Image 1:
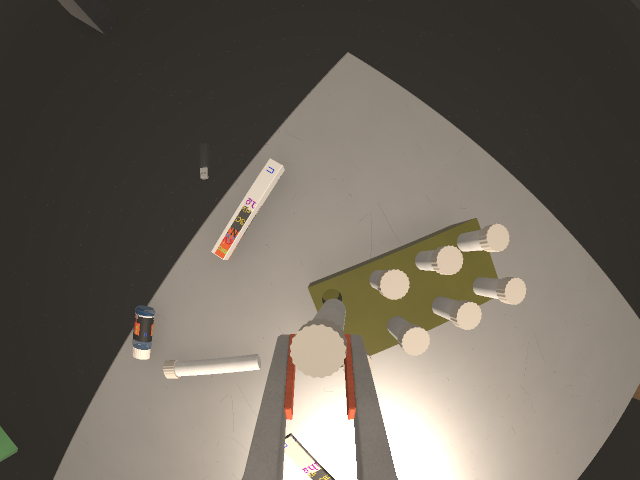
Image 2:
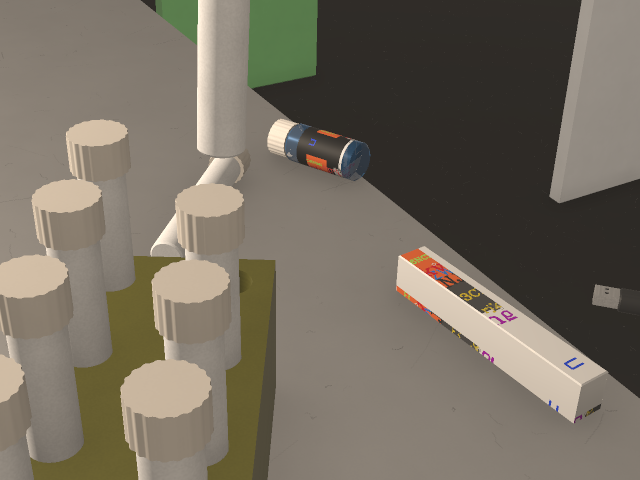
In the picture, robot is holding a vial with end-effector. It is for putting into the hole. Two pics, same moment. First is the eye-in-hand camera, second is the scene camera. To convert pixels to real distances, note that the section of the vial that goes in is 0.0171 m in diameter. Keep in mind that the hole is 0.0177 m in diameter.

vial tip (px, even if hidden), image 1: (333, 310)
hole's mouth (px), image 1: (332, 299)
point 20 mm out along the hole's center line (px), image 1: (332, 301)
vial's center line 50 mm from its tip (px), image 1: (328, 323)
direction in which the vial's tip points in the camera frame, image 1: [0.09, 0.07, 0.99]
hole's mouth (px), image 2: (229, 281)
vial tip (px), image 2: (221, 149)
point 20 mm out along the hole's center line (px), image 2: (227, 237)
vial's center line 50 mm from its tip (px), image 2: (223, 9)
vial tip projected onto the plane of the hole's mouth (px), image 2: (225, 279)
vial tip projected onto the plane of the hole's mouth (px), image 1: (331, 301)
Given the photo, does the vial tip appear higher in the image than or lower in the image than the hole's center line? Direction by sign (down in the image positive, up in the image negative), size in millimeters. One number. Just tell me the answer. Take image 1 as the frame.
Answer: 1.9
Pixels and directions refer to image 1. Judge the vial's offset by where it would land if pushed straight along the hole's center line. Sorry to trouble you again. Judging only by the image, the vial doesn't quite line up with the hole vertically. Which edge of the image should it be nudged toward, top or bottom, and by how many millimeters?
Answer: Top, 1.9 mm
